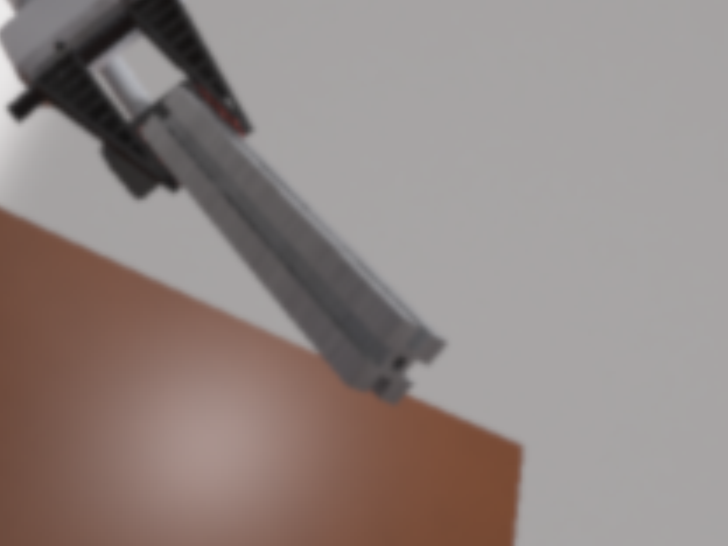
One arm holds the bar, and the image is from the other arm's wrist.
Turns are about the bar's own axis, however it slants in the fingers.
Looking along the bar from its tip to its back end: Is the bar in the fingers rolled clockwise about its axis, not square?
no

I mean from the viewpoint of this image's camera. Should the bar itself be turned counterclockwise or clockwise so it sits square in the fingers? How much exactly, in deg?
clockwise, 18°

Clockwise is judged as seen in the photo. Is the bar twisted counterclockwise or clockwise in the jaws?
counterclockwise
